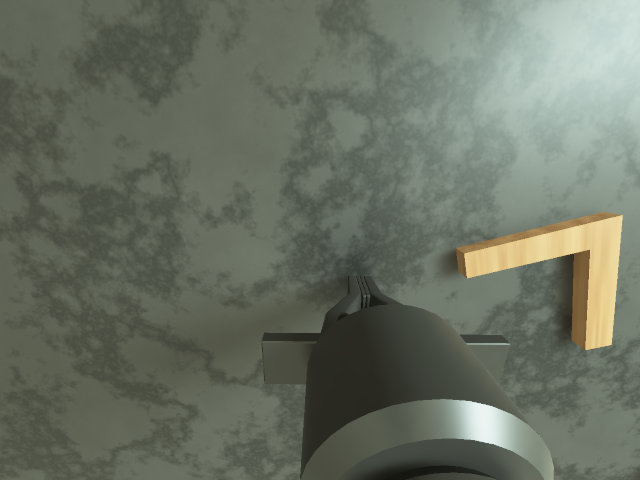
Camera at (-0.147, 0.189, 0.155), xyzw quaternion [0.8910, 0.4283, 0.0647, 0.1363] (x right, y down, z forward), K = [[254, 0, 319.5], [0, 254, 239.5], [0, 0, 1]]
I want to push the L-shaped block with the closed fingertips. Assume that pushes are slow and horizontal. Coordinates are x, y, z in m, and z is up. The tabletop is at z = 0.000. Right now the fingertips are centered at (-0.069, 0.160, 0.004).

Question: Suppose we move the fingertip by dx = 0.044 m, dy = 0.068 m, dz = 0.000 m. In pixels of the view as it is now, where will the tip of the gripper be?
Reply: (483, 274)

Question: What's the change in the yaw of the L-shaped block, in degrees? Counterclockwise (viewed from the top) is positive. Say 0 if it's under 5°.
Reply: 0

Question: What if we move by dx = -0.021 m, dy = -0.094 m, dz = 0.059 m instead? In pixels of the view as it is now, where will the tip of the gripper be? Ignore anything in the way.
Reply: (195, 421)
